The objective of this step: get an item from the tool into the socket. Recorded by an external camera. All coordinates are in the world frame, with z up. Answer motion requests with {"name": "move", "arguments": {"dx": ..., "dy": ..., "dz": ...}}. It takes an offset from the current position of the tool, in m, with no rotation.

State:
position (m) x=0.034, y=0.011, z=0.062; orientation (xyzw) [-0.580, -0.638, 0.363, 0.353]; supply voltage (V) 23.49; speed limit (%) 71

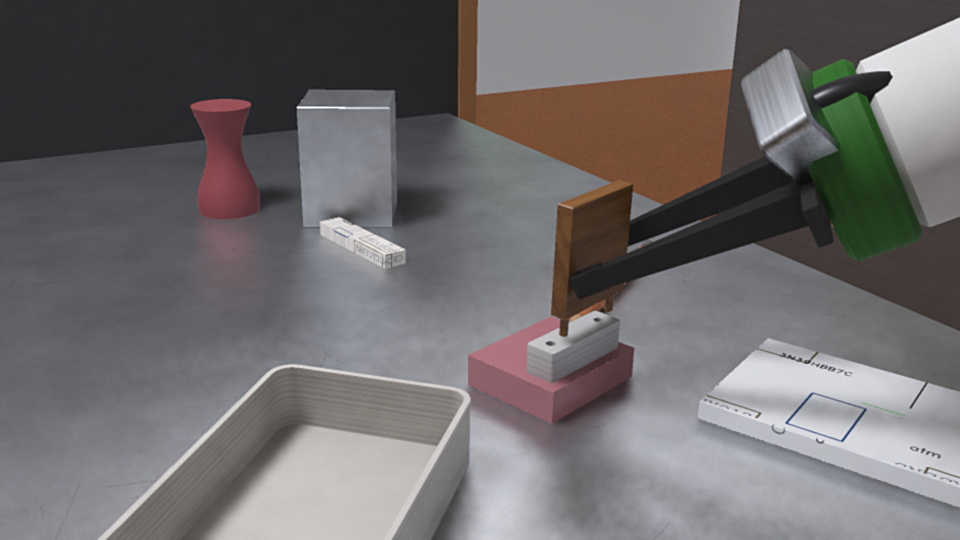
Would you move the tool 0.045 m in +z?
{"name": "move", "arguments": {"dx": 0.000, "dy": 0.000, "dz": 0.045}}

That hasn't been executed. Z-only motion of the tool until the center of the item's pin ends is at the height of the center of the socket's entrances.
{"name": "move", "arguments": {"dx": 0.000, "dy": 0.000, "dz": -0.003}}
